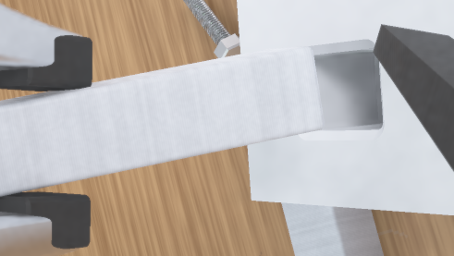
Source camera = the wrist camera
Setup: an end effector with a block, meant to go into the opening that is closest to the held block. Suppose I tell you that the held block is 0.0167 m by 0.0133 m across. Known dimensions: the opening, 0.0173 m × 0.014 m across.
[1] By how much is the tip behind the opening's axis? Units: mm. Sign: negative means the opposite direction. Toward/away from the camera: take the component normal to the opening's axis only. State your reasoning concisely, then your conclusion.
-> Tip at (297, 86), opening at (334, 91)
Gap along the axis ≈ 14.5 mm
Pushed straight in, it lands at (359, 81)
Its miss has a component of 25.7 px toward the viewer
Scale that way ≈ 4.45 px/mm
Offset = 25.7 / 4.45 = 5.8 mm
=> -5.8

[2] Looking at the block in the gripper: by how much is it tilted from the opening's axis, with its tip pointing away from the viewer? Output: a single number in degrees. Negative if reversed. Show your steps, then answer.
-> If it were straight, the block would be seen about 45° from end-on
It's seen about 66° from end-on
Its rear end leans 66 - 45 = 21° away from the viewer, so its tip points toward the viewer
=> -21

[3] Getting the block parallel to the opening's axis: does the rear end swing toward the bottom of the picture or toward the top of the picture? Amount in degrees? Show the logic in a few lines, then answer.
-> Tip at (297, 86)
30 mm back along its center line: (122, 121)
If it were straight, that would be at (148, 98)
The difference has a component of 21.1 px toward the bottom of the picture
At about 6.49 px/mm, that's 21.1 / 6.49 = 3.3 mm
Its rear end leans asin(3.3 / 30) = 6° that way, so its tip points toward the top of the picture
=> 6° up

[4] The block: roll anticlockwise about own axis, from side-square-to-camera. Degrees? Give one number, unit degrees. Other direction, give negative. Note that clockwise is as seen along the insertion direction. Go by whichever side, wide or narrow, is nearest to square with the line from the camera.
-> -6

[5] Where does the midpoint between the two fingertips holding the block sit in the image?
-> (63, 141)

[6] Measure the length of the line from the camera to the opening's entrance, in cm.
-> 17.5 cm

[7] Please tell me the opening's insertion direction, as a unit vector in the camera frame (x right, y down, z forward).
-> [0.87, -0.08, 0.48]

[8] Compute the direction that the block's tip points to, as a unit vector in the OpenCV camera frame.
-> [0.97, -0.19, 0.14]

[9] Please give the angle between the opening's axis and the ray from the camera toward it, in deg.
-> 43

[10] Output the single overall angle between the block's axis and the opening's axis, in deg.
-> 21
